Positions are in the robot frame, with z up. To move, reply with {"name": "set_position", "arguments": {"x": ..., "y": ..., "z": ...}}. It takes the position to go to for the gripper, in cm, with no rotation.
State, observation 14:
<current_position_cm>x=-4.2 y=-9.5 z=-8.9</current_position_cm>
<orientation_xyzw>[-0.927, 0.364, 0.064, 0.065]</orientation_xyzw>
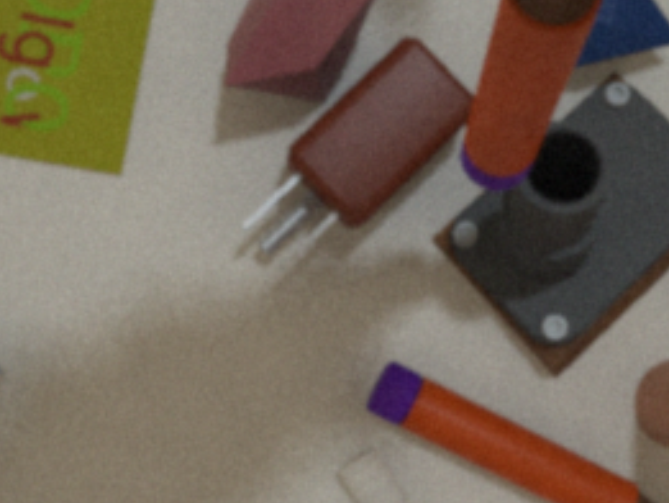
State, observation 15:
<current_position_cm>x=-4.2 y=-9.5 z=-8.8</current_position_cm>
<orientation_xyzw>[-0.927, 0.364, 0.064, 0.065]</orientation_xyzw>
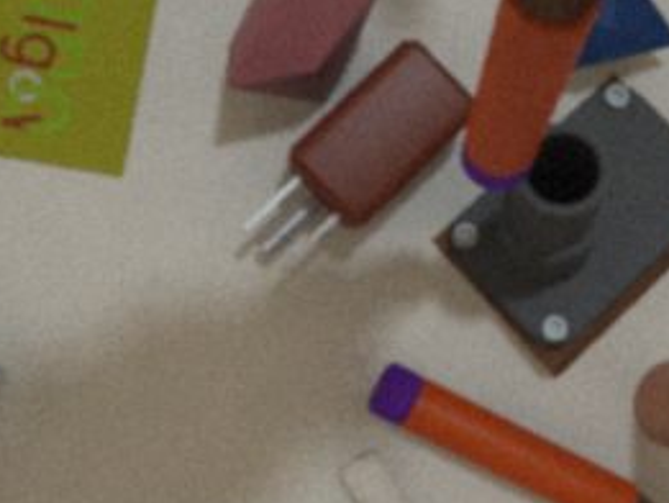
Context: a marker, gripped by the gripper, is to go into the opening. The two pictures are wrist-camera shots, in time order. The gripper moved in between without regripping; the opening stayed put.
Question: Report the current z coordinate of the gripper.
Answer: -8.8
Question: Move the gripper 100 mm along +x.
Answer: {"name": "set_position", "arguments": {"x": 5.8, "y": -9.5, "z": -8.8}}
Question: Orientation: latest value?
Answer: [-0.927, 0.364, 0.064, 0.065]
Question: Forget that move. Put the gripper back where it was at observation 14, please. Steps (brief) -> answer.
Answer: Now at x=-4.2 y=-9.5 z=-8.8
Move by x=0.0 y=0.0 z=-0.1
x: -4.2 + 0.0 = -4.2
y: -9.5 + 0.0 = -9.5
z: -8.8 - 0.1 = -8.9
Answer: {"name": "set_position", "arguments": {"x": -4.2, "y": -9.5, "z": -8.9}}
